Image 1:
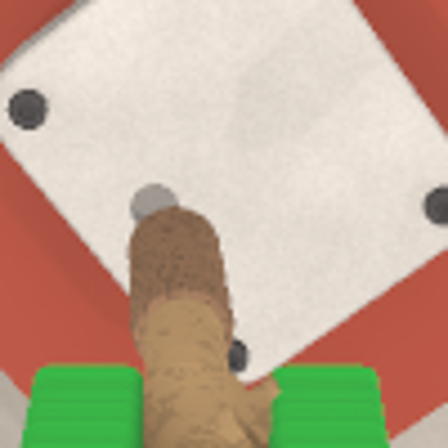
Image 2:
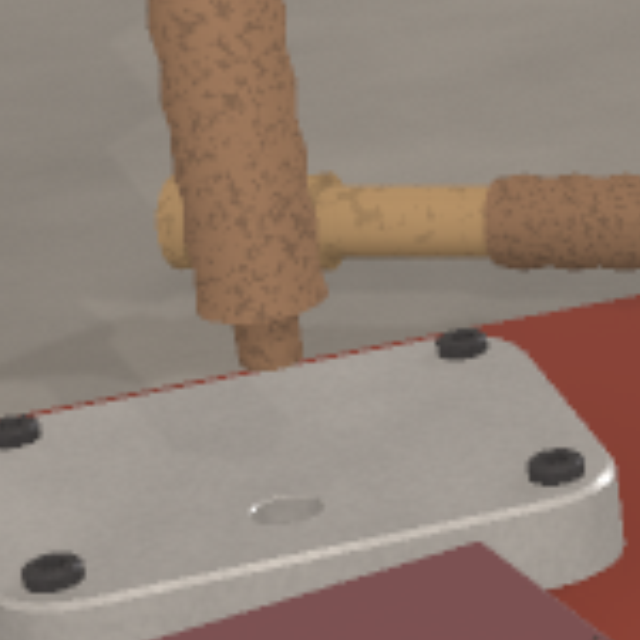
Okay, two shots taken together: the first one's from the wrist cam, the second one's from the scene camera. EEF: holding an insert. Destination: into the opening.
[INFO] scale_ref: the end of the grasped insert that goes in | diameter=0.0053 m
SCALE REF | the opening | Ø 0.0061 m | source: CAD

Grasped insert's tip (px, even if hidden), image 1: [172, 237]
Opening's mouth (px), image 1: [154, 207]
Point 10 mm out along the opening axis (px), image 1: [156, 232]
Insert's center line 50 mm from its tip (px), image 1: [191, 408]
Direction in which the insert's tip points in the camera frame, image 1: [-0.06, -0.41, 0.91]
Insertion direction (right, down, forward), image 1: [-0.06, -0.41, 0.91]
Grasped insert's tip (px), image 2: [271, 360]
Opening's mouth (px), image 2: [287, 509]
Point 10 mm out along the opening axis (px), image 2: [269, 398]
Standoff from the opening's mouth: 12.6 mm
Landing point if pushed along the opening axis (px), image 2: [293, 500]
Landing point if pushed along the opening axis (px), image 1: [169, 205]
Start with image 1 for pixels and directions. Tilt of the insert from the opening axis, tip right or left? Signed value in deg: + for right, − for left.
0
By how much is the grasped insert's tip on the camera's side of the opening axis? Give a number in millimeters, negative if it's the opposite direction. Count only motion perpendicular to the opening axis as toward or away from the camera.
0.2
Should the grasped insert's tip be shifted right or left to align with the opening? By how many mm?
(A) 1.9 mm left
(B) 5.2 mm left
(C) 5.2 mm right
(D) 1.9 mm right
A
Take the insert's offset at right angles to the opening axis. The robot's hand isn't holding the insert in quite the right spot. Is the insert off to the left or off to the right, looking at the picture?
It's off to the right.
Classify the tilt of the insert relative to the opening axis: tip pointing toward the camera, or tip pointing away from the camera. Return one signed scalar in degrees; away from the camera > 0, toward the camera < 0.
0
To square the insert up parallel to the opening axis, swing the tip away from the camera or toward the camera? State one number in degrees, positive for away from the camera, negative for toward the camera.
0
